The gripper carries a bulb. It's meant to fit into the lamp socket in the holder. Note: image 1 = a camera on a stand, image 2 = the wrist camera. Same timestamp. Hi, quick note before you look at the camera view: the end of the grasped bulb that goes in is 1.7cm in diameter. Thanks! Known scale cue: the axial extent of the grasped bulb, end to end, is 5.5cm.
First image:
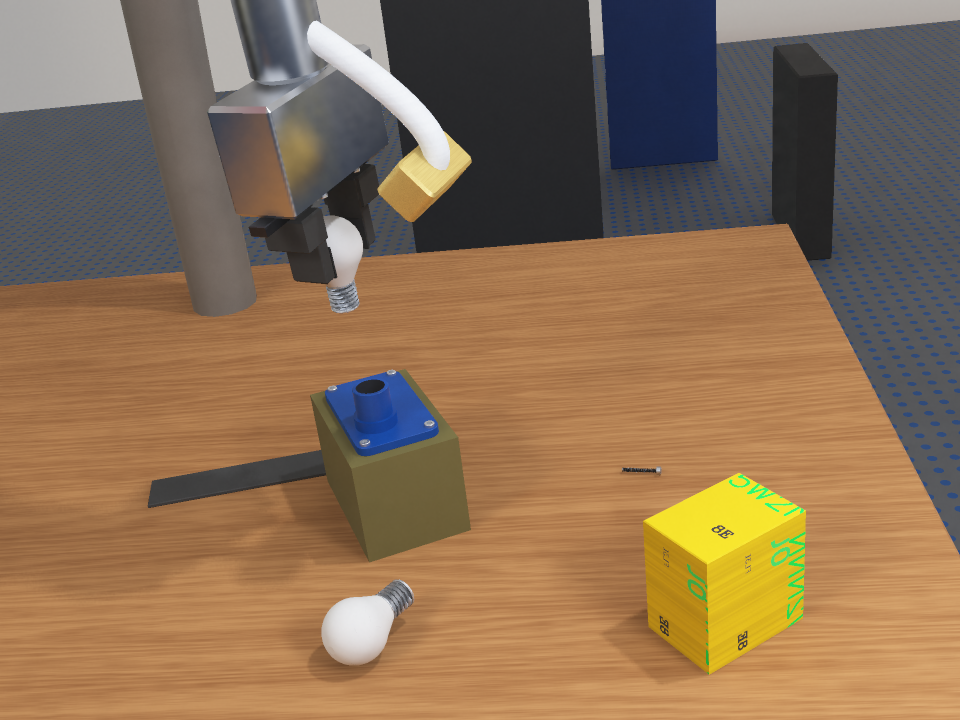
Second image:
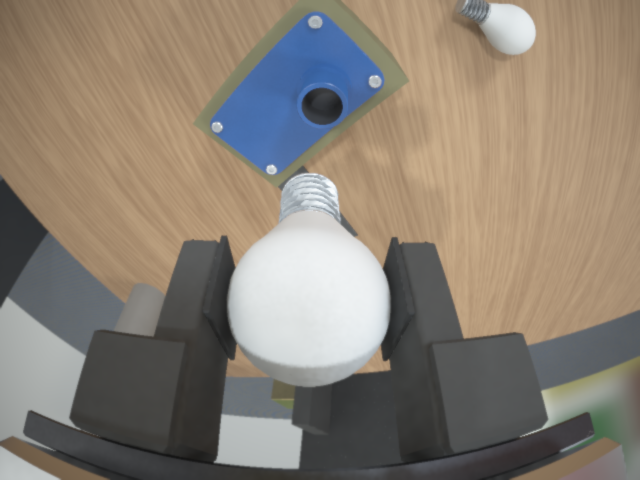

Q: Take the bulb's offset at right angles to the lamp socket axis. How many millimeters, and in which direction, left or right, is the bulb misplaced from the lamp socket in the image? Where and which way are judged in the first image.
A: 5.9 mm, left
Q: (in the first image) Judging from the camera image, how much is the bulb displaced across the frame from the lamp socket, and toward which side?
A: 5.9 mm toward the left
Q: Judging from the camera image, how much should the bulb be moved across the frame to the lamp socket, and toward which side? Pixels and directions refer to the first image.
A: 5.9 mm toward the right
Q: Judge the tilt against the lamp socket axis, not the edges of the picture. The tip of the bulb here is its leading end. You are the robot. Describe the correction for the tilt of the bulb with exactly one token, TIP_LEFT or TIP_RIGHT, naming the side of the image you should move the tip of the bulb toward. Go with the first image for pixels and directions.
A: TIP_LEFT
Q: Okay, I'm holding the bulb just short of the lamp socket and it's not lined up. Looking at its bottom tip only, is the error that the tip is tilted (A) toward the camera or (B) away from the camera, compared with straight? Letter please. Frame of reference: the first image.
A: B
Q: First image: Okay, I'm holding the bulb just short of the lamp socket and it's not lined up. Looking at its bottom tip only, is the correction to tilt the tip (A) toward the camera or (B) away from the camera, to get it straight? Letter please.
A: A
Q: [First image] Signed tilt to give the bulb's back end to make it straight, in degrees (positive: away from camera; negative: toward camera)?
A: +4°
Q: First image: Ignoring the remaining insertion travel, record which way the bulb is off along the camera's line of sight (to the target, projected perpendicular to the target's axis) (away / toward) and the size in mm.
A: Away, 4.3 mm
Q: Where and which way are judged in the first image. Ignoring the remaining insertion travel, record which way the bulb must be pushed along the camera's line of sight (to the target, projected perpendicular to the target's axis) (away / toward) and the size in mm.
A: Toward, 4.3 mm
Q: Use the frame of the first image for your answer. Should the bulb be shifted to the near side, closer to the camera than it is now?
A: Yes
